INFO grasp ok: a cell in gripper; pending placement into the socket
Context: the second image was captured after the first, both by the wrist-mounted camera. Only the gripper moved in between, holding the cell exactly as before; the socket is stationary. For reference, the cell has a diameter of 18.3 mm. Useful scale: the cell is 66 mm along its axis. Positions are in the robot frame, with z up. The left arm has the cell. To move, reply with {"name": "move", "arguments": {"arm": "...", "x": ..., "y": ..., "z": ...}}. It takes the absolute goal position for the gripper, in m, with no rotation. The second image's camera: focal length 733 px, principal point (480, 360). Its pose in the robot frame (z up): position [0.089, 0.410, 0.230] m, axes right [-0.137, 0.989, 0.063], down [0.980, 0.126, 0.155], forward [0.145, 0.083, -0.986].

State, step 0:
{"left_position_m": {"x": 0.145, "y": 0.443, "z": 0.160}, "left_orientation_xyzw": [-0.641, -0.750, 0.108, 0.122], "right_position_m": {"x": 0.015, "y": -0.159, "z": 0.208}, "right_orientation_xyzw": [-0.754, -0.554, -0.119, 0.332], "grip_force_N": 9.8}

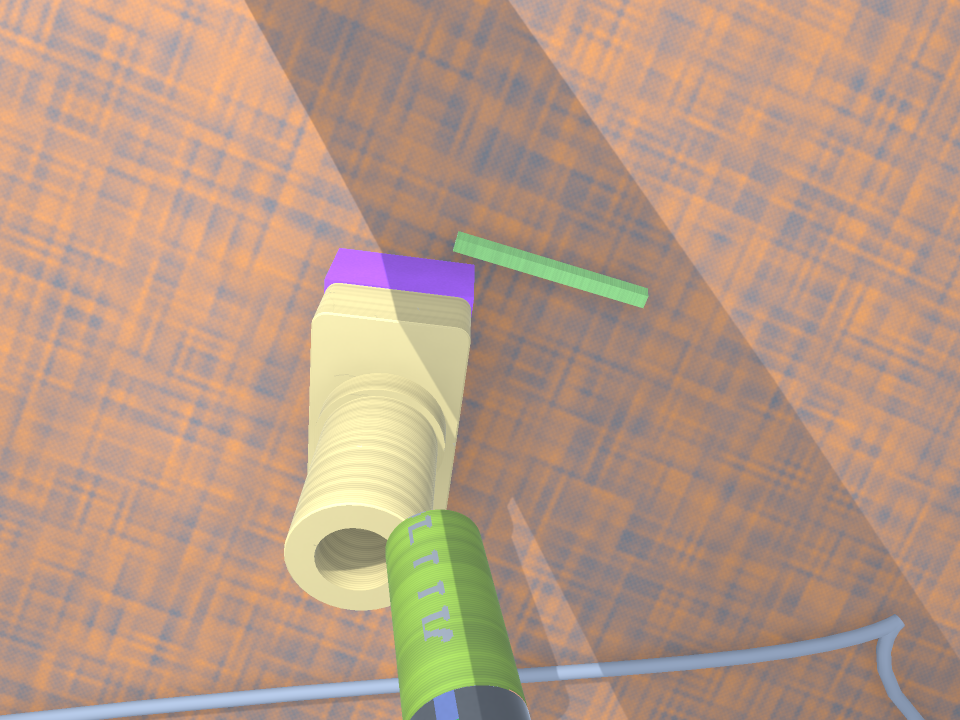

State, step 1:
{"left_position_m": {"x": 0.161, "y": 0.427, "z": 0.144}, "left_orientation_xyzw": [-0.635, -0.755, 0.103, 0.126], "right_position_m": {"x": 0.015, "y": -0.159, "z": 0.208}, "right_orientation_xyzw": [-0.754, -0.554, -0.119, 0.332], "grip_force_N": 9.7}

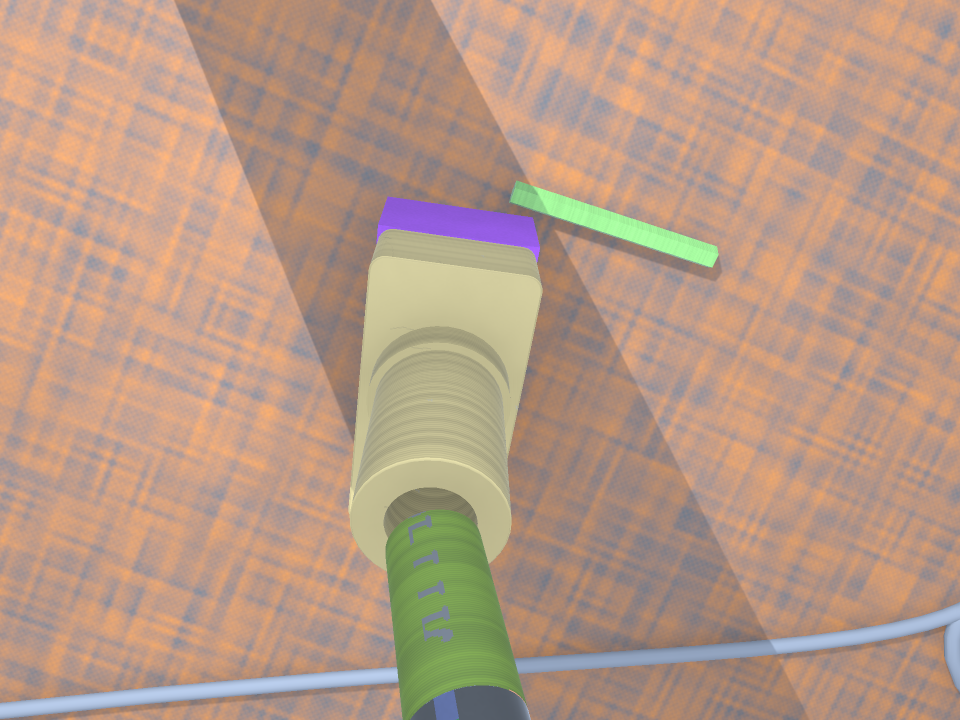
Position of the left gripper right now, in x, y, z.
{"x": 0.161, "y": 0.427, "z": 0.144}

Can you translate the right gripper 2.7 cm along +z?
{"name": "move", "arguments": {"arm": "right", "x": 0.015, "y": -0.159, "z": 0.235}}
